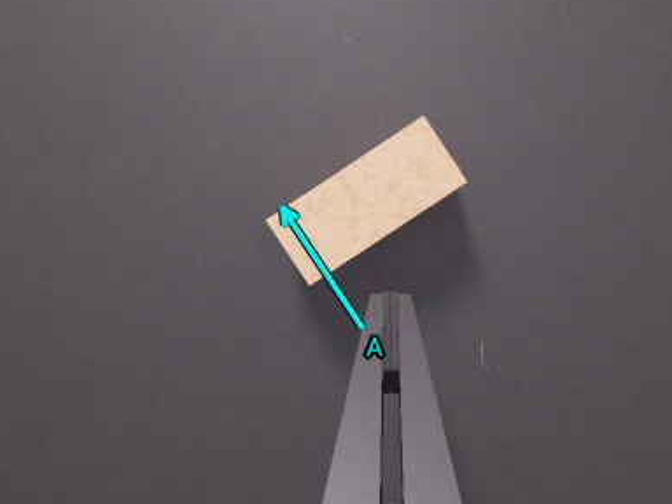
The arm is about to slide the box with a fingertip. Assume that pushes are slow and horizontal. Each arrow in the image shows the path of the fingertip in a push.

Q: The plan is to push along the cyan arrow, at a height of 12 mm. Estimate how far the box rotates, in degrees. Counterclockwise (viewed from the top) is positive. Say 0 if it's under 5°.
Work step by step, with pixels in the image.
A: The push goes from (361, 327) to (282, 208).
In the image, it goes mostly up.
The center of mass is at (368, 199).
The push's line passes left of the center of mass.
Pushing up, left of the center of mass, turns it clockwise.
Answer: -42
